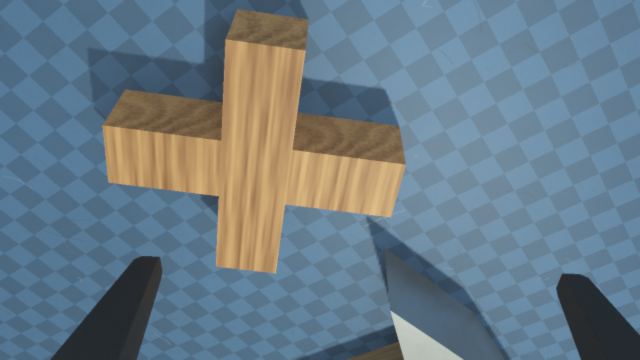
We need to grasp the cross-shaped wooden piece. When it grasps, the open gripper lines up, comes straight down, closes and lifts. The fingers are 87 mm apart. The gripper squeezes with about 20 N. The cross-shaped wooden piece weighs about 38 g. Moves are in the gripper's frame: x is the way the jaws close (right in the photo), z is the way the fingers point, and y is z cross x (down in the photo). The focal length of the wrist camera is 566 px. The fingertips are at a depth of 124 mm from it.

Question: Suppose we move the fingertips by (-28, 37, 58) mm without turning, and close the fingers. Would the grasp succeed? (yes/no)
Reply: yes

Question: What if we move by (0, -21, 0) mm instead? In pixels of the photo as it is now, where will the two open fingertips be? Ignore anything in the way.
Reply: (147, 188) and (589, 207)
